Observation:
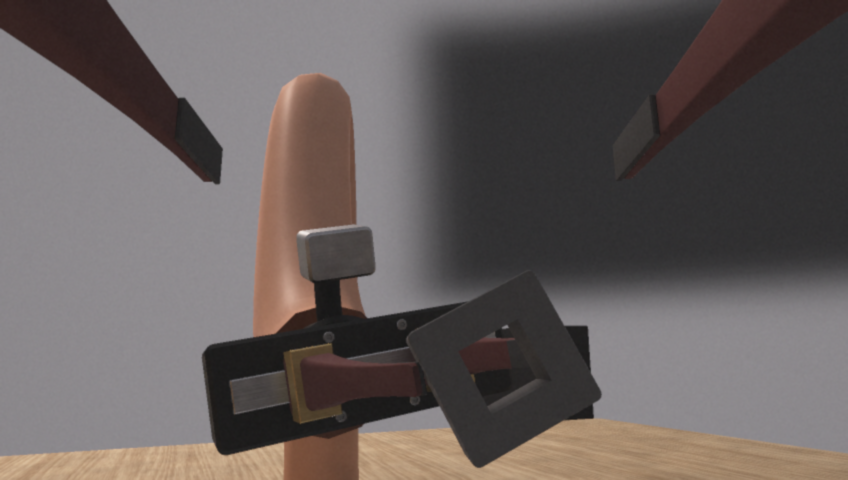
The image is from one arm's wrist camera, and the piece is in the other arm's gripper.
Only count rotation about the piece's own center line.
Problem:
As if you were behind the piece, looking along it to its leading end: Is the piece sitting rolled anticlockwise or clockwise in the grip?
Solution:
Clockwise
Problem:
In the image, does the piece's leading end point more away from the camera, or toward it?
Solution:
Toward
